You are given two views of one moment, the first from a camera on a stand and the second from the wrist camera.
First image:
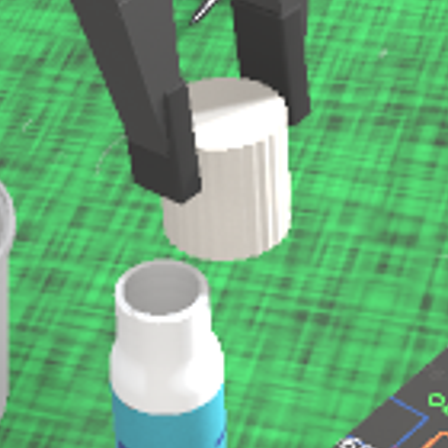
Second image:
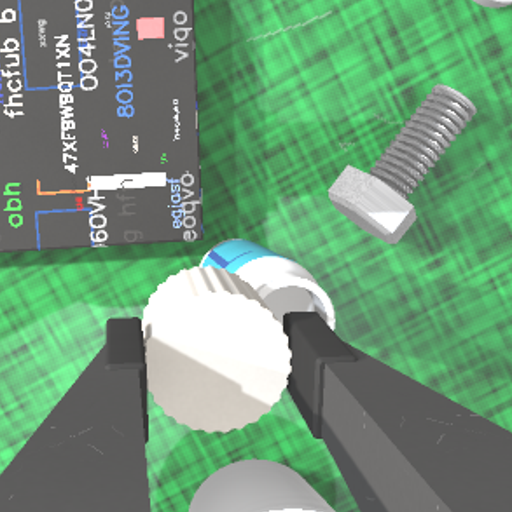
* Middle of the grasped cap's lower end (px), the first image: [227, 222]
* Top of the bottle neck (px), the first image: [161, 289]
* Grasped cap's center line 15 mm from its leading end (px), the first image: [222, 149]
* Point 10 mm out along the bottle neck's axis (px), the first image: [158, 243]
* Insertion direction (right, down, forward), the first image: [0.08, 0.76, 0.65]
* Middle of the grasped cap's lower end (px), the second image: [204, 327]
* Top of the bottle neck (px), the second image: [290, 322]
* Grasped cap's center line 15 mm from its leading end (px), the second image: [212, 350]
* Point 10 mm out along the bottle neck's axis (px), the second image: [303, 332]
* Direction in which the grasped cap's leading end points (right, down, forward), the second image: [0.03, -0.24, 0.97]
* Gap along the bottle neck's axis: 5 mm
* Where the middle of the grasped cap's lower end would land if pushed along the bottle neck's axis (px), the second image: [201, 322]
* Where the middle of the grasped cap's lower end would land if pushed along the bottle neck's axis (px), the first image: [227, 243]
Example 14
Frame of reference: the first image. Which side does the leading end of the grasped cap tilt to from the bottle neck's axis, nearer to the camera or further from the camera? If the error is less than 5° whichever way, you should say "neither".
neither
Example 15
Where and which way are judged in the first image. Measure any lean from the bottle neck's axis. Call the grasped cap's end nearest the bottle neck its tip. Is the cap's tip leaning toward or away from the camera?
It's leaning toward the camera.
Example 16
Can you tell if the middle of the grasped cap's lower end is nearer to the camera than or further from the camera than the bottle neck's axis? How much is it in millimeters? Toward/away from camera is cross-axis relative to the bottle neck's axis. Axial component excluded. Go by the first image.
11 mm further
